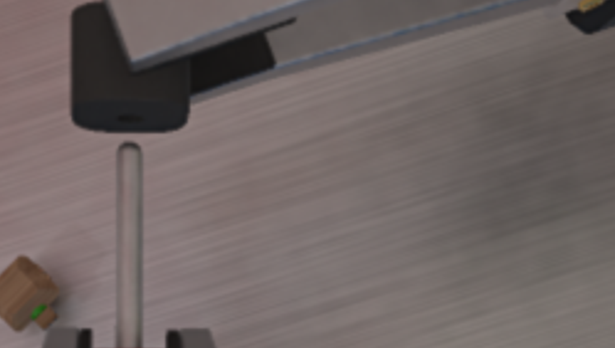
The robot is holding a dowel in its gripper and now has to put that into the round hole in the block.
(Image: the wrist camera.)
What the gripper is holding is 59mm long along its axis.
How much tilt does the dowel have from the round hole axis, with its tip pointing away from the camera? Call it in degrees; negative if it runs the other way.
0

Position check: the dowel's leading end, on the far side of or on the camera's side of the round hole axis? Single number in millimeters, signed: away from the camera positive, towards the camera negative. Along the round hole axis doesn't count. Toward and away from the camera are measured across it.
-2.3

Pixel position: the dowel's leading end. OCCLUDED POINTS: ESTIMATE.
(129,142)

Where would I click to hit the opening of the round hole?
(130,118)

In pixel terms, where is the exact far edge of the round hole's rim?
(130,122)

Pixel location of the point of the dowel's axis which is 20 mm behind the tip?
(129,256)

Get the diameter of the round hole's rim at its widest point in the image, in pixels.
27

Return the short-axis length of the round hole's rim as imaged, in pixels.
8

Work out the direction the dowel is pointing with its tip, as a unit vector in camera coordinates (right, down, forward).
[0.00, -1.00, 0.06]

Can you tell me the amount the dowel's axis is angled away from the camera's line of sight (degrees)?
75

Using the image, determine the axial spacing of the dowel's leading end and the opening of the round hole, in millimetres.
4.7

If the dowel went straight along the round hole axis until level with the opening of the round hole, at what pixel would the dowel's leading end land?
(129,115)
